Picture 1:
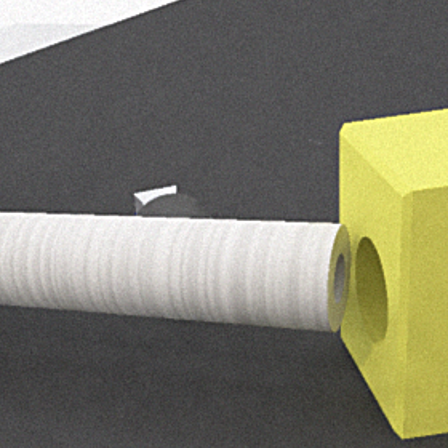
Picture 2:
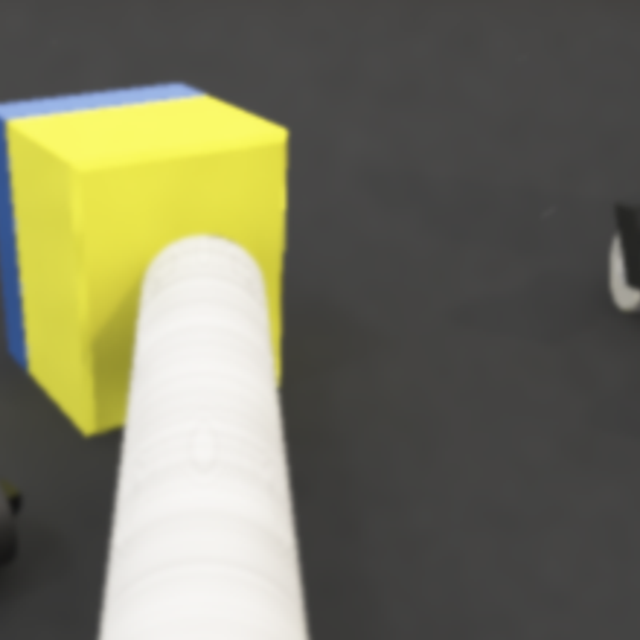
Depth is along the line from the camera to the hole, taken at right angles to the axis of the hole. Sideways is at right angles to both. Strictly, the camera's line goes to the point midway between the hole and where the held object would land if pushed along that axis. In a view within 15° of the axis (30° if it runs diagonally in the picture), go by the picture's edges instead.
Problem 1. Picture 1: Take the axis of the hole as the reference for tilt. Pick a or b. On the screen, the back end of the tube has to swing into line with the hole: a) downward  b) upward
a
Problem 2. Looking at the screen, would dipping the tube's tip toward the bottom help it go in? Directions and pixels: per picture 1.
No
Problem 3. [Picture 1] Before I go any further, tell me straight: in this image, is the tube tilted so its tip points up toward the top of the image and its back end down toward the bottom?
No
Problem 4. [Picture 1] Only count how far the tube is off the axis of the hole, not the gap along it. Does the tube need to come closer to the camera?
Yes.
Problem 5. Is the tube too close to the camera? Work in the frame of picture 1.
No.
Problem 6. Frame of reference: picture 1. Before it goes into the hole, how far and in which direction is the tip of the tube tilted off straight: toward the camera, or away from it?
25° toward the camera
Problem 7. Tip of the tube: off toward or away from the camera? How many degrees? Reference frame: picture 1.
Toward, 25°
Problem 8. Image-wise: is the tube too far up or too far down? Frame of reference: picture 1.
Too far up
